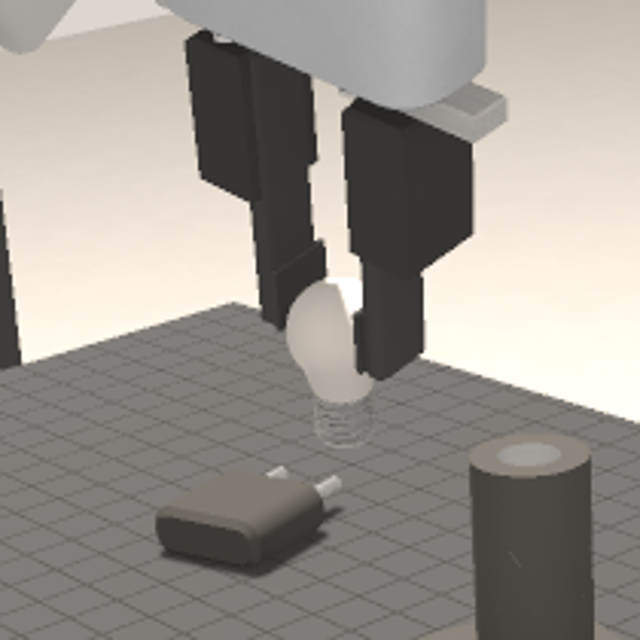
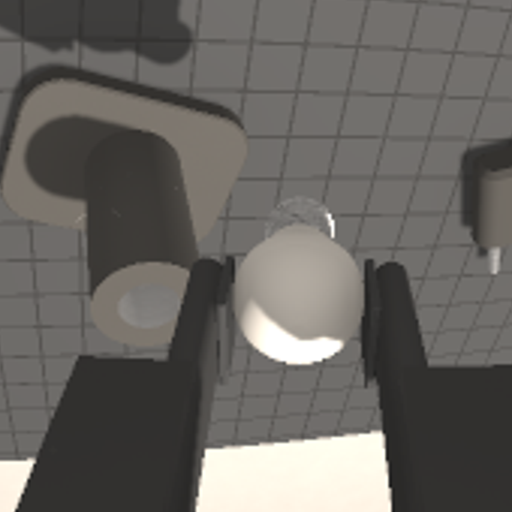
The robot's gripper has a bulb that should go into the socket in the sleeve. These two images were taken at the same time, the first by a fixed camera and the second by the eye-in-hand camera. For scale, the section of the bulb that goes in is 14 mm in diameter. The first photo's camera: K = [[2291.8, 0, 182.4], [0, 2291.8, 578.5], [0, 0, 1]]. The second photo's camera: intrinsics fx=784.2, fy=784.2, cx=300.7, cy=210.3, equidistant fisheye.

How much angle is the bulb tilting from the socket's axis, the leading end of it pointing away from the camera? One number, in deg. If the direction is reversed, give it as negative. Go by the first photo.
21
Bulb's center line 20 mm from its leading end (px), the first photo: (340, 362)
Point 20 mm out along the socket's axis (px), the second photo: (158, 373)
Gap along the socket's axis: 7.0 mm
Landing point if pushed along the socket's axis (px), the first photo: (347, 459)
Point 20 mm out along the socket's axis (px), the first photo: (526, 370)
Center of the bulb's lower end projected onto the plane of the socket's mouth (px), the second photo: (292, 204)
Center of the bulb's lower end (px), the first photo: (345, 430)
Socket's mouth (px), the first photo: (529, 454)
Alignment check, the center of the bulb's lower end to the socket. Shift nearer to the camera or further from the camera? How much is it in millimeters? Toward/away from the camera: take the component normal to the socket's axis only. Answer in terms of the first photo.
3.6 mm nearer
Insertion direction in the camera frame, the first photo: [0.09, 0.92, 0.39]
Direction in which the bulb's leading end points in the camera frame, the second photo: [0.01, -0.42, 0.91]
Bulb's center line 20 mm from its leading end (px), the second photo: (299, 272)
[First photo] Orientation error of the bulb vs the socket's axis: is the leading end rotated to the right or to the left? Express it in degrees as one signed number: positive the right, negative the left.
-1
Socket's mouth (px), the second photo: (149, 306)
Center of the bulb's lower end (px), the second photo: (300, 225)
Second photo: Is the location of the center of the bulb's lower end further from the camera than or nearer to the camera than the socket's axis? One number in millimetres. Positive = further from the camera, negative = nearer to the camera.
-20.2
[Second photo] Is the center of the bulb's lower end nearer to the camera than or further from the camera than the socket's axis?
Nearer
